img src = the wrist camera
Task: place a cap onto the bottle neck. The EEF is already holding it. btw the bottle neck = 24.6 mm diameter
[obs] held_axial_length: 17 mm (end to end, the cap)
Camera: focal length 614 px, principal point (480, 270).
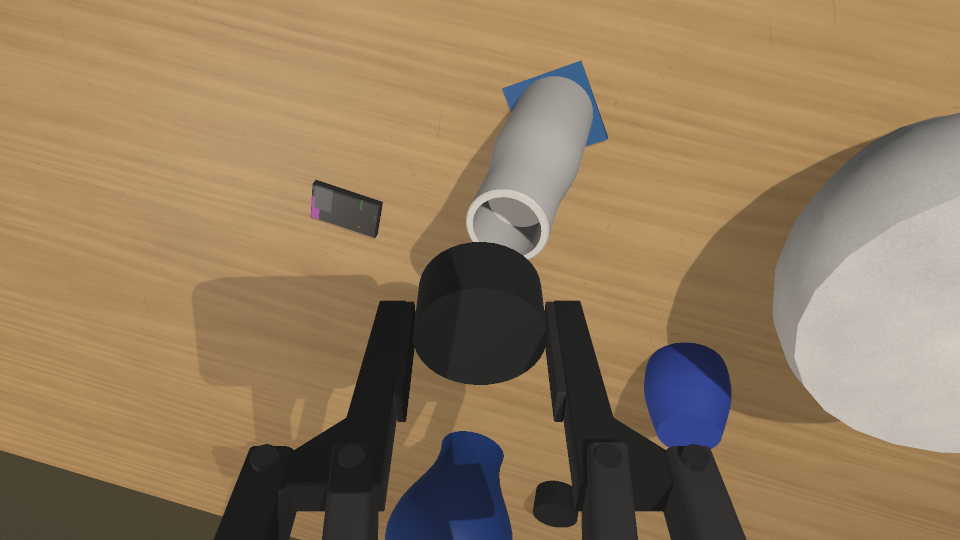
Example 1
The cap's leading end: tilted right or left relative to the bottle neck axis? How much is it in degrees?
14.5 deg left
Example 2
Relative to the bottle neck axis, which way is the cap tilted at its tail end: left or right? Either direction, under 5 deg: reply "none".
Right
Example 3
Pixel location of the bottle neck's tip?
(506, 228)
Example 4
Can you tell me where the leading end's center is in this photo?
(480, 291)
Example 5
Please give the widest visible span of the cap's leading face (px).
122
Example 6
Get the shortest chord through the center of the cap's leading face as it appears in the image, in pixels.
93
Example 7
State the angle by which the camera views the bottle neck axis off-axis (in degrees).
33.7
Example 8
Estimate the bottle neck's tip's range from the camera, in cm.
17.7 cm
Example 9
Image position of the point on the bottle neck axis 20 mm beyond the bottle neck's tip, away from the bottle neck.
(490, 267)
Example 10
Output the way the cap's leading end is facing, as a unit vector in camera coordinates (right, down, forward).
[0.00, -0.62, 0.79]
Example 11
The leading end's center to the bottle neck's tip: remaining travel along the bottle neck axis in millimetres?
30.2 mm
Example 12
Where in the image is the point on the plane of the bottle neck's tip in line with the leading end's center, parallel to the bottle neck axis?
(506, 228)
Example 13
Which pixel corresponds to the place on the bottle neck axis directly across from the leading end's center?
(480, 290)
